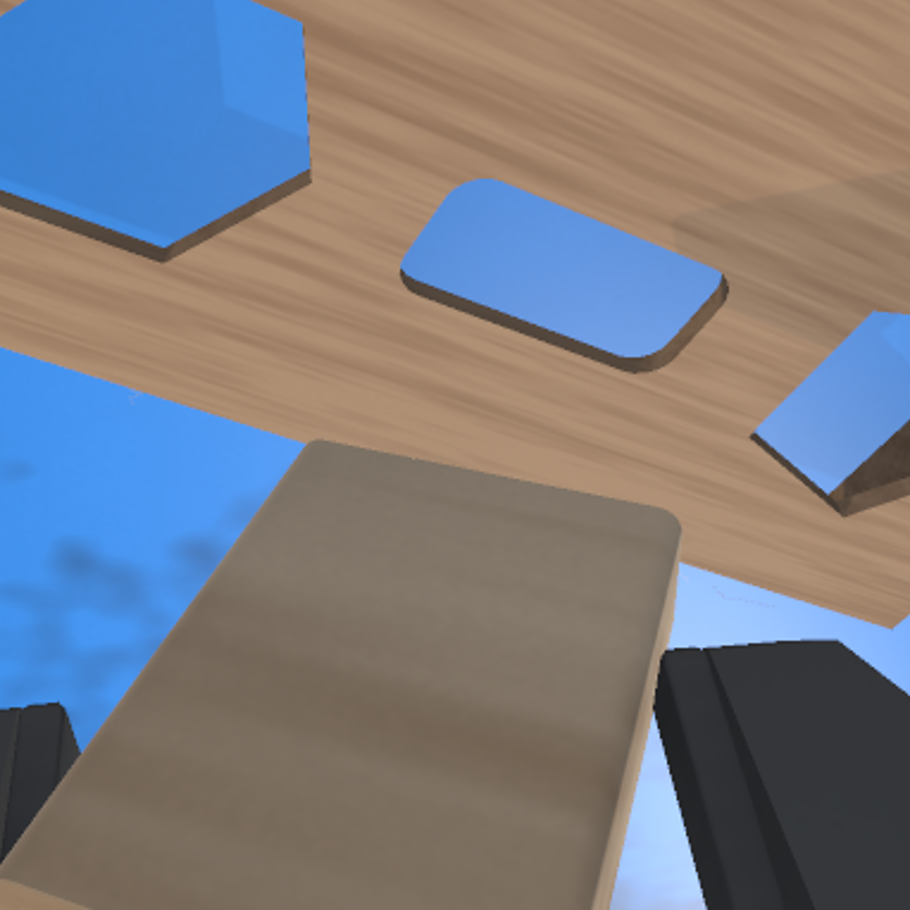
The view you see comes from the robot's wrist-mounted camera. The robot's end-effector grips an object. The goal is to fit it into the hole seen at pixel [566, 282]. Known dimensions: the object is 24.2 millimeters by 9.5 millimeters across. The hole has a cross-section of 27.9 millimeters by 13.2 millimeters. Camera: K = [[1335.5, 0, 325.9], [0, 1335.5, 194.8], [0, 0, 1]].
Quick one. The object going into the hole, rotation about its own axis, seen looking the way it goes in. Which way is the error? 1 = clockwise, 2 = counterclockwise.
2
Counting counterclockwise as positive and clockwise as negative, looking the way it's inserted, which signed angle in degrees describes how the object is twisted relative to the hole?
31°
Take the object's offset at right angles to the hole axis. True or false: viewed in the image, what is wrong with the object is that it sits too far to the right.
False
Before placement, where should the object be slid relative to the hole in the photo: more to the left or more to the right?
It should be slid more to the right.
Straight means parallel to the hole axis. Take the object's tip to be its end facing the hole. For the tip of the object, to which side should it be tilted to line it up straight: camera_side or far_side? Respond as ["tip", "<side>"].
["tip", "camera_side"]
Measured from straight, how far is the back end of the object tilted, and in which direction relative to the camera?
21°, toward the camera
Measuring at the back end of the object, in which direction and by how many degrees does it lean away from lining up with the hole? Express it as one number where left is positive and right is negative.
+20°
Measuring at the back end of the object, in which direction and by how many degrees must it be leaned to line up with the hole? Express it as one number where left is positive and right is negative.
-20°
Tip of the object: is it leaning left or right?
Right.
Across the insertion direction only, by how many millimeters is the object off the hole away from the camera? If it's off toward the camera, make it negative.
-9.1 mm
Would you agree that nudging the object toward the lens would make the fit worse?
Yes
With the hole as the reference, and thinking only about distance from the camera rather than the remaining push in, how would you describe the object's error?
Closer to the camera than the target
